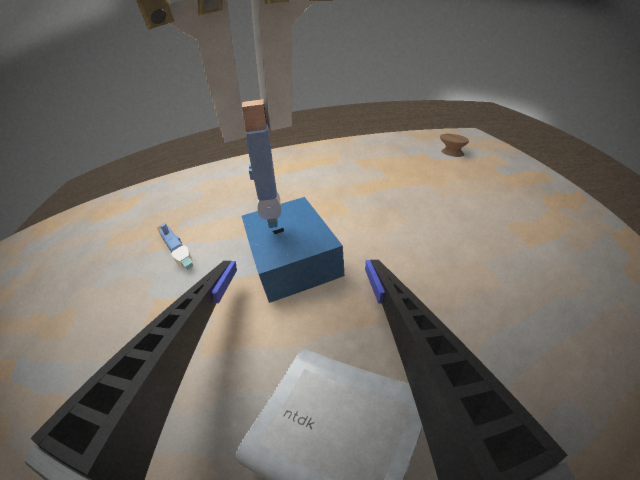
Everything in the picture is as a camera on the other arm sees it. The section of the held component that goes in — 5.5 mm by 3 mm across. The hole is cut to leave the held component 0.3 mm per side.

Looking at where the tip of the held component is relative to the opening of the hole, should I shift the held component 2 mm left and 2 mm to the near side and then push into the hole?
No. That move goes the wrong way. Tilt the held component's rear end 2 degrees left and 15 degrees to the far side, pivoting on its tip. Roll it 14 degrees counterclockwise, as seen from its rear end. Move the held component 2 mm right and 2 mm to the near side. Then slide it straight in.
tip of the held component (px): (273, 225)
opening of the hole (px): (278, 231)
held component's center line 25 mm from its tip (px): (266, 188)
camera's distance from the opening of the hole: 14.1 cm
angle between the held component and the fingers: 0 degrees
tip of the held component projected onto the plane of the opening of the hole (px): (274, 230)
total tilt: 15 degrees
